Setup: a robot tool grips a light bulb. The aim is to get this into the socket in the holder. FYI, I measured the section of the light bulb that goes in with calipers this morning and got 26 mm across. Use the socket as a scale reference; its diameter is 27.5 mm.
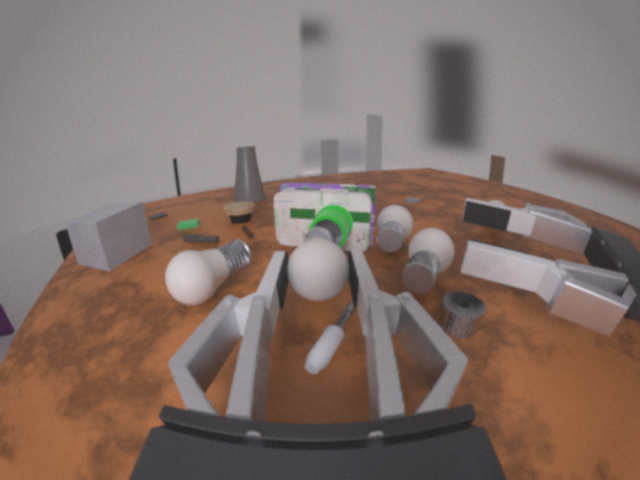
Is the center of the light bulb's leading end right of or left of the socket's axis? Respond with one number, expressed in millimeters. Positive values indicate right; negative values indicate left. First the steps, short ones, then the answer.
Leading end at (318, 240), socket at (326, 234)
Gap along the axis ≈ 7.6 mm
Pushed straight in, it lands at (321, 237)
Its miss has a component of 6.0 px left
Scale that way ≈ 1.11 px/mm
Offset = 6.0 / 1.11 = 5.4 mm
So: -5.4
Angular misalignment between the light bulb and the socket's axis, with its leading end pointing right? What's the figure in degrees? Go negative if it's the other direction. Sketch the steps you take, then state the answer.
Leading end at (318, 240)
50 mm back along its center line: (318, 267)
If it were straight, that would be at (300, 267)
The difference has a component of 17.5 px right
At about 1.41 px/mm, that's 17.5 / 1.41 = 12.4 mm
Its rear end leans asin(12.4 / 50) = 14° that way, so its leading end points left
So: -14
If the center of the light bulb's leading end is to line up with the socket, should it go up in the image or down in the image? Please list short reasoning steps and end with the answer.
Leading end at (318, 240), socket at (326, 234)
Gap along the axis ≈ 7.6 mm
Pushed straight in, it lands at (321, 237)
Its miss has a component of 3.6 px down in the image
Scale that way ≈ 1.06 px/mm
Offset = 3.6 / 1.06 = 3.4 mm
So: up
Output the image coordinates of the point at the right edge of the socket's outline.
(342, 235)
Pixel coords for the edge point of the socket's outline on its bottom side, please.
(326, 248)
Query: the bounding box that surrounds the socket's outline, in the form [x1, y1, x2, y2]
[311, 219, 342, 248]
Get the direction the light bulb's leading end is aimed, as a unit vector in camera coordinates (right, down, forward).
[0.00, -0.37, 0.93]
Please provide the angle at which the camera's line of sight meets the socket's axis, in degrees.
25
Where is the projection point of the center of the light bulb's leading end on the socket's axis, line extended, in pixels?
(324, 237)
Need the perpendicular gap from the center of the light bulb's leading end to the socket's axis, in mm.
6.4
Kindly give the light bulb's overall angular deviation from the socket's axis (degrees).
14
